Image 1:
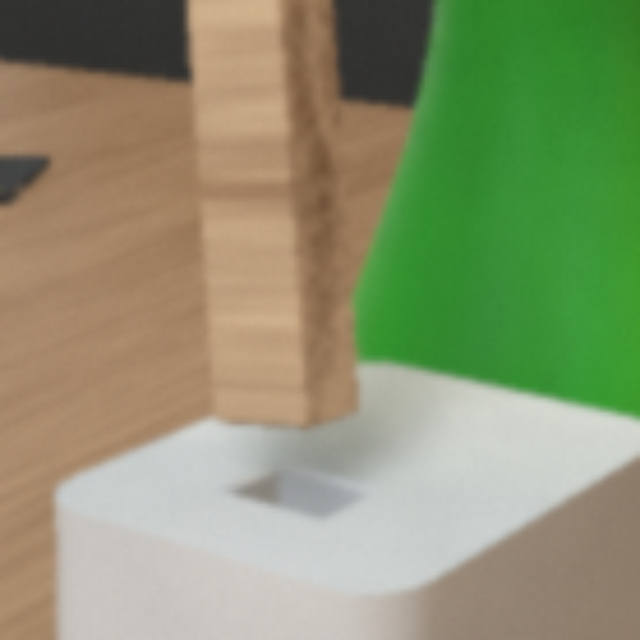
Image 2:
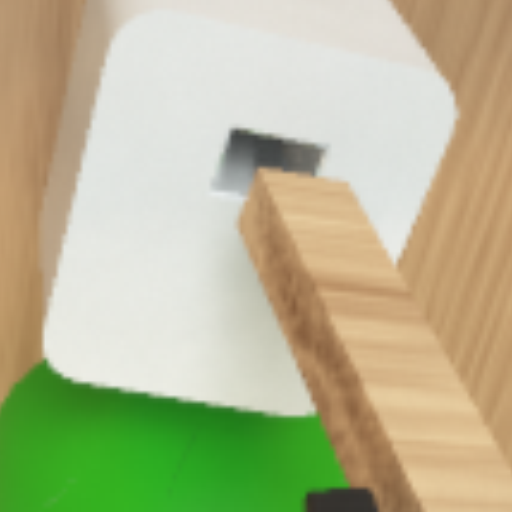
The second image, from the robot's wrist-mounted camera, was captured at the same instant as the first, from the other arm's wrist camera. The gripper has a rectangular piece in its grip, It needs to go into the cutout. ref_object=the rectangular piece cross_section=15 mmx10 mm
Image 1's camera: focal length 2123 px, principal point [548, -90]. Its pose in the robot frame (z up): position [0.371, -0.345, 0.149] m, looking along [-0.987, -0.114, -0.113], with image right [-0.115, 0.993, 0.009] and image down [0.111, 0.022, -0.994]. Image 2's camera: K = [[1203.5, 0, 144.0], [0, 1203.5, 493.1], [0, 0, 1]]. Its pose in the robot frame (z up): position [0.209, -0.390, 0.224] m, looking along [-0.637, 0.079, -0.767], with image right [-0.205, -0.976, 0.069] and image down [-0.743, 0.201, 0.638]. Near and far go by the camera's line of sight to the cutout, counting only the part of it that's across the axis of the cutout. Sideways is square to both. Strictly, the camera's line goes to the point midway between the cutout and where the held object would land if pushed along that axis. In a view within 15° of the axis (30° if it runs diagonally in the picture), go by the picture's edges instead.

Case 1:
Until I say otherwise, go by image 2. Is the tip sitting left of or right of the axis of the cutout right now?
Right
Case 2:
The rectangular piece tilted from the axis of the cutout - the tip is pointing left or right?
Left
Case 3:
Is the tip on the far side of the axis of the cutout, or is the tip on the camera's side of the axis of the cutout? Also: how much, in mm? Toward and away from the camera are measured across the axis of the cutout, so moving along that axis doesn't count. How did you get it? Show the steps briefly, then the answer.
Image 2: tip at [290, 200], cutout at [269, 171]
Image 1: tip at [287, 419], cutout at [299, 489]
Let g be the gap along the axis, d the offset away from image 2's camera, and s the offset to the right in image 2
s ≈ 1.5 mm
In image 2 it looks 5.2 mm out along the axis: 0.45 g + 0.89 d - 0.01 s = 5.2
In image 1 it looks 8.5 mm out along the axis: 0.93 g + 0.37 d + 0.02 s = 8.5
Solving: g = 8.5 mm, d = 1.6 mm
Answer: Far side, 1.6 mm
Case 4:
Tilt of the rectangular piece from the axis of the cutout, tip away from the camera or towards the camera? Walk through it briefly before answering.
If it were straight, the rectangular piece would be seen about 28° from end-on
It's seen about 38° from end-on
Its tail end leans 38 - 28 = 10° away from the camera, so its tip points towards the camera
Answer: Towards
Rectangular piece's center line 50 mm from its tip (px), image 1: [261, 20]
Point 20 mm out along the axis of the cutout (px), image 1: [299, 334]
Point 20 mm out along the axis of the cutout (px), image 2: [289, 231]
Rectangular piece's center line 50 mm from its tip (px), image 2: [401, 423]
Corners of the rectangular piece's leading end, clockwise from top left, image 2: [259, 169], [341, 182], [319, 230], [239, 219]
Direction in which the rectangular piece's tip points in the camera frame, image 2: [-0.20, -0.72, 0.67]
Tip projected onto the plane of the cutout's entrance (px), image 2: [281, 176]
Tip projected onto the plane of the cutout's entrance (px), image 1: [288, 484]
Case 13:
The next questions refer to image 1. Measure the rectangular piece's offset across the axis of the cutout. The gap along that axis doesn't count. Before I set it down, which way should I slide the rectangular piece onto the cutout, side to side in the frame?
Right
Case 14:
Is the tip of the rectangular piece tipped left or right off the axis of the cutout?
Right
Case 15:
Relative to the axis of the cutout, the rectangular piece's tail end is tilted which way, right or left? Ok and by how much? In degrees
Left, 4 degrees
